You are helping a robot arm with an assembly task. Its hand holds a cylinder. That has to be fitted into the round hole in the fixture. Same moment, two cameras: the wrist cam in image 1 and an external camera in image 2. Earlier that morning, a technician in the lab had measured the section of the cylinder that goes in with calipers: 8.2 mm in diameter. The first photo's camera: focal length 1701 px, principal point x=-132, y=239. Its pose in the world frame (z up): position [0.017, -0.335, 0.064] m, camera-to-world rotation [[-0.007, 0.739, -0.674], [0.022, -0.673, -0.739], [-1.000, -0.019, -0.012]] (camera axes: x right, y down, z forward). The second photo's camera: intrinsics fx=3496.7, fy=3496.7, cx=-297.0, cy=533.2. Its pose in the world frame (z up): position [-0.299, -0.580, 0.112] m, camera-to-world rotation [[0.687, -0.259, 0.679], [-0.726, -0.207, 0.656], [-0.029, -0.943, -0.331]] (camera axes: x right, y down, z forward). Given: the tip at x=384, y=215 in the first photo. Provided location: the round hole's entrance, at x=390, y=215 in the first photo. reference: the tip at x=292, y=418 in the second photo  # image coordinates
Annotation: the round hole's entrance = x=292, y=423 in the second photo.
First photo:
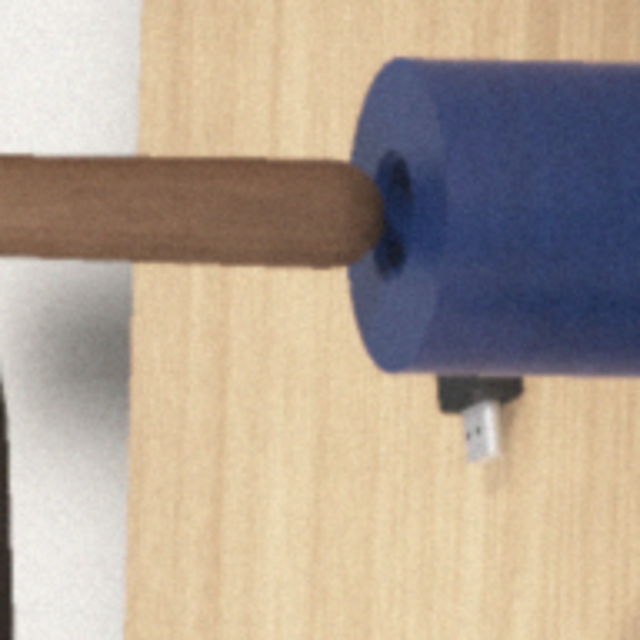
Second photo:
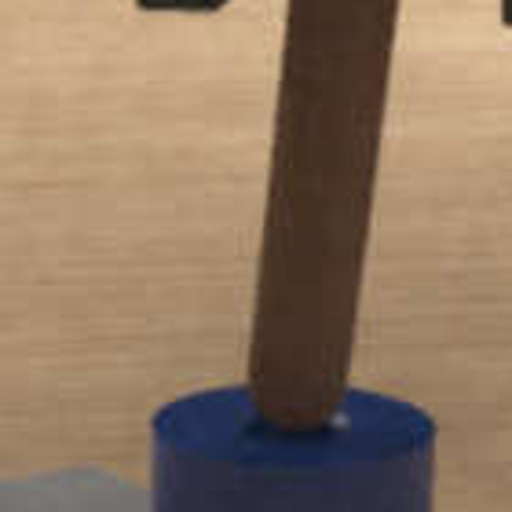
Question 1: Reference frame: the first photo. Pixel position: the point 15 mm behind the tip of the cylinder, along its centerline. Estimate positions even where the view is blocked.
x=179, y=210
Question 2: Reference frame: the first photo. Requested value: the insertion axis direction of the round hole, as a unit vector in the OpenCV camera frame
[1.00, 0.02, 0.01]
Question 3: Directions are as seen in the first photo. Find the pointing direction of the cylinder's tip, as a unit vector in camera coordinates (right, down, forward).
[0.94, 0.03, -0.35]
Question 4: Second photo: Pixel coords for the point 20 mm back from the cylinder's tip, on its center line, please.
x=317, y=218
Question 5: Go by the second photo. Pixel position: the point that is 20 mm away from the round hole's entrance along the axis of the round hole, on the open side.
x=299, y=186
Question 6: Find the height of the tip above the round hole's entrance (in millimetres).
0.5
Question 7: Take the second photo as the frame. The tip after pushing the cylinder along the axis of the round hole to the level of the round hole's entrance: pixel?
x=292, y=423
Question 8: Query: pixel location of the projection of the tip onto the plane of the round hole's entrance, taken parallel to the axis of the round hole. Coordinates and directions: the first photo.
x=390, y=215
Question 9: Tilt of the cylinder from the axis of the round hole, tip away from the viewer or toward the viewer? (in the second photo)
Away
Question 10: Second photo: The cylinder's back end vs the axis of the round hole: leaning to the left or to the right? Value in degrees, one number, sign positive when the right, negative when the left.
4
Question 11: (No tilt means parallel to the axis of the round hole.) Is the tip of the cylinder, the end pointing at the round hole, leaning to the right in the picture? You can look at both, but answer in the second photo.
No
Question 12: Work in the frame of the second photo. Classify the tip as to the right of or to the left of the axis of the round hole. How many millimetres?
0.0 mm
